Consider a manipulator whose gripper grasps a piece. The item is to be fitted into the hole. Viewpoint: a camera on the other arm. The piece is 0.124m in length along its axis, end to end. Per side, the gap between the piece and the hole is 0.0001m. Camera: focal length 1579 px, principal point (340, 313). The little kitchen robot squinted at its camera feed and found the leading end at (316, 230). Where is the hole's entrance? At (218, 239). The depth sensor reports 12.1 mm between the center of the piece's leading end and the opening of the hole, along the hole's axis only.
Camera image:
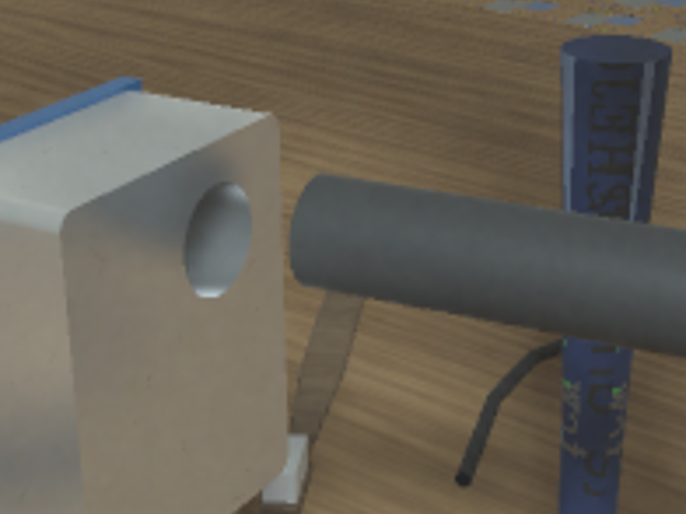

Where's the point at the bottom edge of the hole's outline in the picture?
(206, 297)

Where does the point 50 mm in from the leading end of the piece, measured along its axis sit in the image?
(584, 276)

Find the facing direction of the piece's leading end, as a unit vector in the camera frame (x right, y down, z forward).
[-0.89, -0.18, 0.42]

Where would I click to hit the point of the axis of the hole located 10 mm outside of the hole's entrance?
(266, 250)

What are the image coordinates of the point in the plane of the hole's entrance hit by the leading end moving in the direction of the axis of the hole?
(259, 218)

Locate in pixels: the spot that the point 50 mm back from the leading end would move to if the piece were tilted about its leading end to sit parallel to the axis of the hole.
(577, 284)

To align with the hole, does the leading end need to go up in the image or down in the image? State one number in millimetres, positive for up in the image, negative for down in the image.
-5.3

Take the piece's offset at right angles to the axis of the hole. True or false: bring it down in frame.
True

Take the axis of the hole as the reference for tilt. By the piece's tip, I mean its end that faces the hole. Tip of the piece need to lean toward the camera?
No

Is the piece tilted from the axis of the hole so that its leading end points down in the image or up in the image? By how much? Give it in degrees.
Down, 2°

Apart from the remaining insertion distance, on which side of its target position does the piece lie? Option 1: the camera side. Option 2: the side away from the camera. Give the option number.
2
